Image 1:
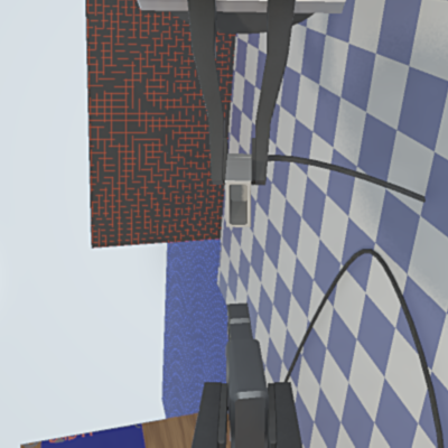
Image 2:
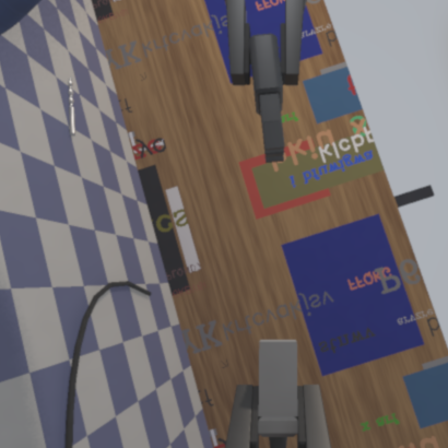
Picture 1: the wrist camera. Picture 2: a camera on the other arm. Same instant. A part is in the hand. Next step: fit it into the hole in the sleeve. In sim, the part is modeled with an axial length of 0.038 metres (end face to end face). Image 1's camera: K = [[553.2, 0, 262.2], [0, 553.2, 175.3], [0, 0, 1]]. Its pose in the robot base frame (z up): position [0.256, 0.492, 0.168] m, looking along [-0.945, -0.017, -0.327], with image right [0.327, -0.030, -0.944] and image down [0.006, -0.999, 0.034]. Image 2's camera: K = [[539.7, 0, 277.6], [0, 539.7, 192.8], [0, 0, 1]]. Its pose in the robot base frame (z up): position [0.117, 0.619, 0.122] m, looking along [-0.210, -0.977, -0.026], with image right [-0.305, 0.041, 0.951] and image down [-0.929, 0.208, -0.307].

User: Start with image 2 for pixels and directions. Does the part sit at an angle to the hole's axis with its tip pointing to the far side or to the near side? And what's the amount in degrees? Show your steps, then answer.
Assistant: Tip at (274, 155)
30 mm back along its center line: (265, 71)
If it were straight, that would be at (274, 74)
The difference has a component of 3.4 px to the near side
At about 1.48 px/mm, that's 3.4 / 1.48 = 2.3 mm
Its tail end leans asin(2.3 / 30) = 4° that way, so its tip points to the far side
So: 4 deg to the far side
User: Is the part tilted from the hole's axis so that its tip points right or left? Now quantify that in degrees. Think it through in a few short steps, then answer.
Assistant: Tip at (274, 155)
30 mm back along its center line: (265, 71)
If it were straight, that would be at (274, 74)
The difference has a component of 9.3 px left
At about 2.91 px/mm, that's 9.3 / 2.91 = 3.2 mm
Its tail end leans asin(3.2 / 30) = 6° that way, so its tip points right
So: 6 deg right
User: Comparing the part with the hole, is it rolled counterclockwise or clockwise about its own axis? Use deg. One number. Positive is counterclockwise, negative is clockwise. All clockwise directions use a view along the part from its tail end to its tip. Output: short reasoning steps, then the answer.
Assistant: Across its tip, its midline runs from (265, 156) to (284, 154)
Matched to the hole, that would run from (265, 156) to (284, 154)
So it's rolled about 0°
So: 0
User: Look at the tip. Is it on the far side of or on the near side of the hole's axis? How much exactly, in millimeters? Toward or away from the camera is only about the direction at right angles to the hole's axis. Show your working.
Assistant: Image 2: tip at (274, 155), hole at (278, 340)
Image 1: tip at (237, 324), hole at (238, 204)
Let g be the gap along the axis, d the offset away from image 2's camera, and s the offset to the right in image 2
s ≈ -1.1 mm
In image 2 it looks 58.9 mm out along the axis: 1.0 g - 0.03 d = 58.9
In image 1 it looks 37.2 mm out along the axis: 0.54 g + 0.84 d + 0.03 s = 37.2
Solving: g = 59.1 mm, d = 6.3 mm
So: 6.3 mm to the far side
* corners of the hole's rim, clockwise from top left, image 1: (228, 183), (247, 184), (247, 225), (229, 224)
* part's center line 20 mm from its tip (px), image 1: (243, 372)
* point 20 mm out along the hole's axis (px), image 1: (237, 234)
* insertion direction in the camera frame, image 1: [-0.02, -0.50, 0.87]
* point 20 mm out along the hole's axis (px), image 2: (278, 271)
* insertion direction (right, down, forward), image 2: [0.00, 0.96, -0.29]
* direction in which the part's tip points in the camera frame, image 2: [0.11, 0.97, -0.22]
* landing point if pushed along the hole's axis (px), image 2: (274, 341)
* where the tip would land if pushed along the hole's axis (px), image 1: (241, 217)
